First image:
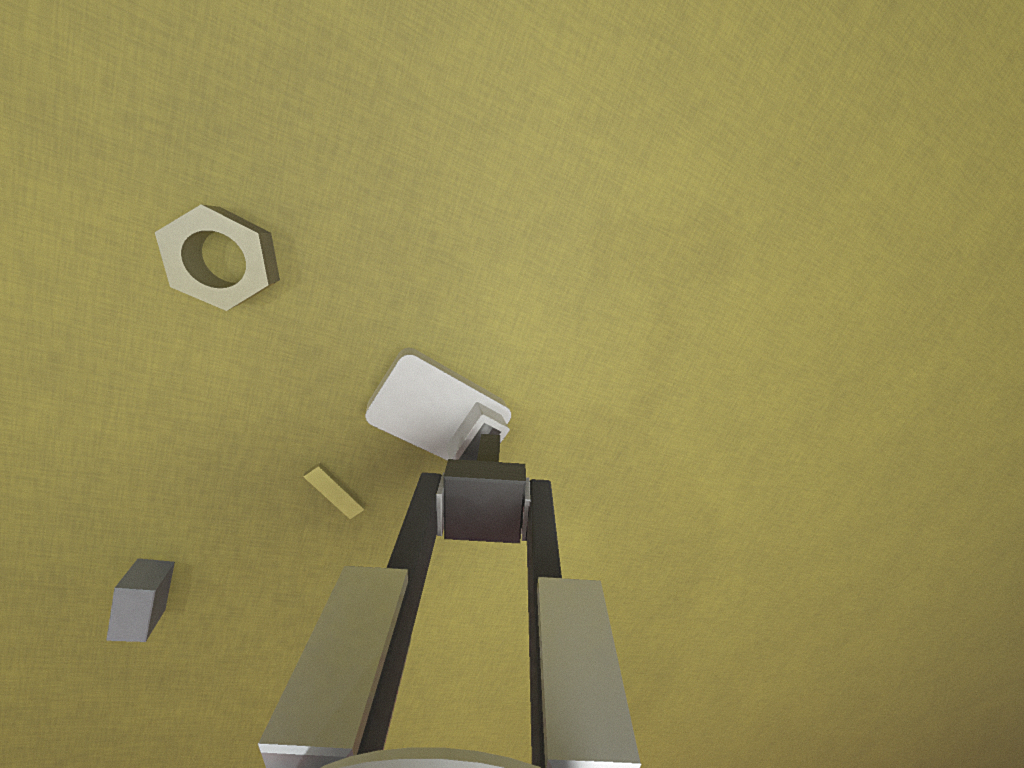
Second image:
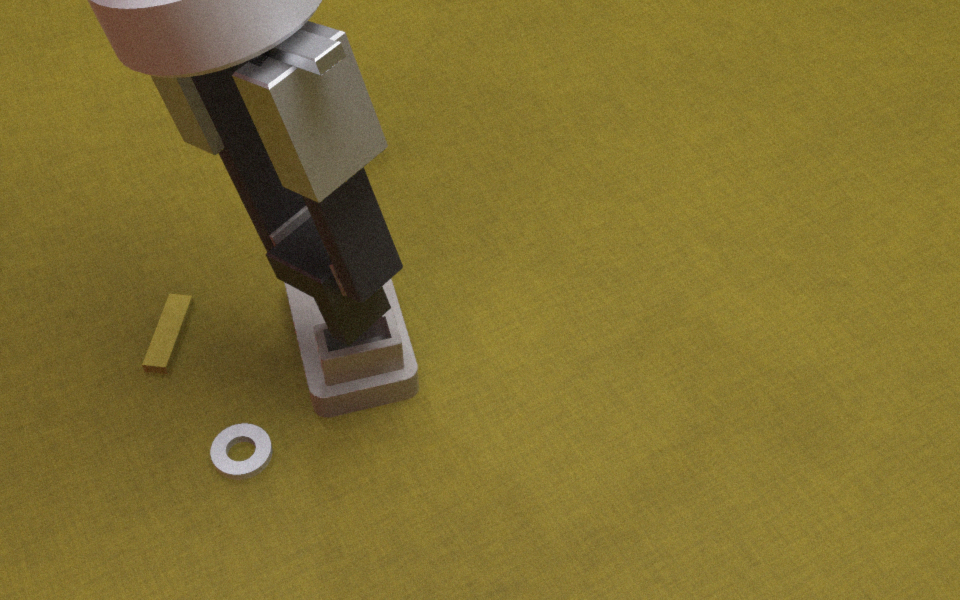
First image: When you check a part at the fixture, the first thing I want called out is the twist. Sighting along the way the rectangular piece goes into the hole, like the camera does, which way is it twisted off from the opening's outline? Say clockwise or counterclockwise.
counterclockwise

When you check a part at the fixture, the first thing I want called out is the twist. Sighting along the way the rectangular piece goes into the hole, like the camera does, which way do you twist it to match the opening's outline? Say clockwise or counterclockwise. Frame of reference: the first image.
clockwise

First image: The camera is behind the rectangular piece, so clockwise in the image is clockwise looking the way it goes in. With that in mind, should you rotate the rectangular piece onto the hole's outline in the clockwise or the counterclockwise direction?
Rotate it in the clockwise direction.

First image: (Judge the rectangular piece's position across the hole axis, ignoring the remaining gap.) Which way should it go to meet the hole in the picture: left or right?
Left

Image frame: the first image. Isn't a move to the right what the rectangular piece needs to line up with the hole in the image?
No

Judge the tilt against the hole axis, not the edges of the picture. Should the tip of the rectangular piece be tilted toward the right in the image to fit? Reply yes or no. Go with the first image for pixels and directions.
no

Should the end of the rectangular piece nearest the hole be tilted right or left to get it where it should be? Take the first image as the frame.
left
